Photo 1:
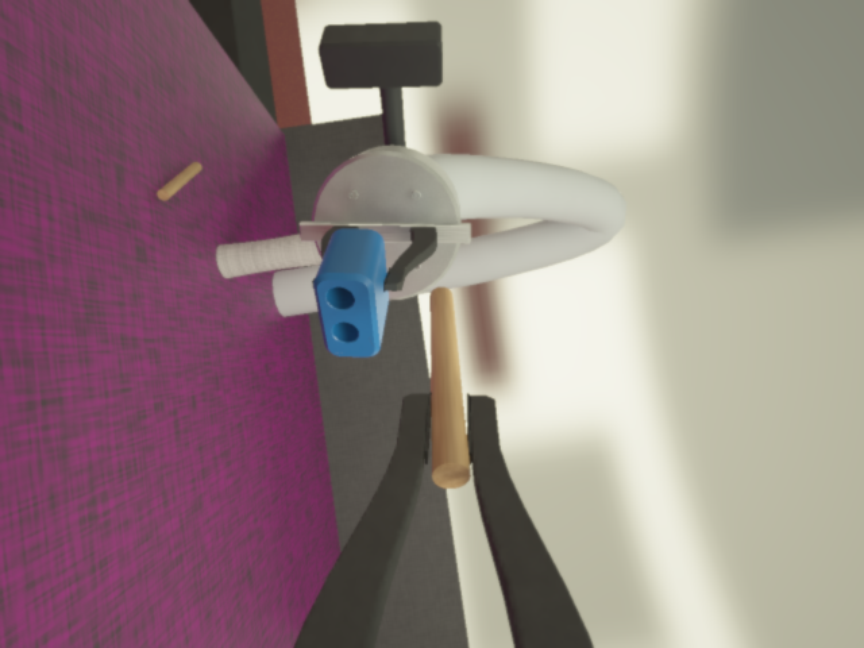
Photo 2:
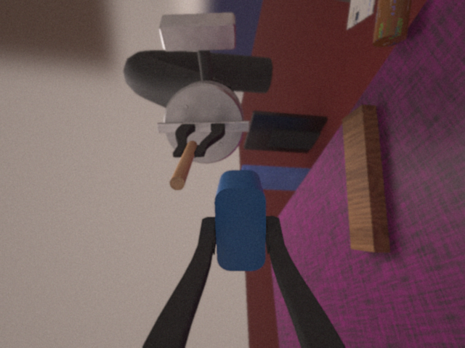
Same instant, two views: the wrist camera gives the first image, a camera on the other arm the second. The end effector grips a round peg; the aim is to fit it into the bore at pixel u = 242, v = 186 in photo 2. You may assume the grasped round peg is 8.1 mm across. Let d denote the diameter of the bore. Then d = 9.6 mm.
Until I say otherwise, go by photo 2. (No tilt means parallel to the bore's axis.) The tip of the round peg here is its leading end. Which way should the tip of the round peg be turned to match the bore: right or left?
Left
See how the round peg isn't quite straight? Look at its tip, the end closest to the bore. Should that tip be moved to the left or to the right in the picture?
Left
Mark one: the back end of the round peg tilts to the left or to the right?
left
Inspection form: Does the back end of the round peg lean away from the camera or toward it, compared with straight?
The back end leans 5.5° toward the camera.
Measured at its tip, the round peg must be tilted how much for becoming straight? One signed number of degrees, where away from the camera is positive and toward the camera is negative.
-5.5°
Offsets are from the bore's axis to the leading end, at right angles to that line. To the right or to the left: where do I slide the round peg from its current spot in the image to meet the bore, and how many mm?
To the right, 33.3 mm
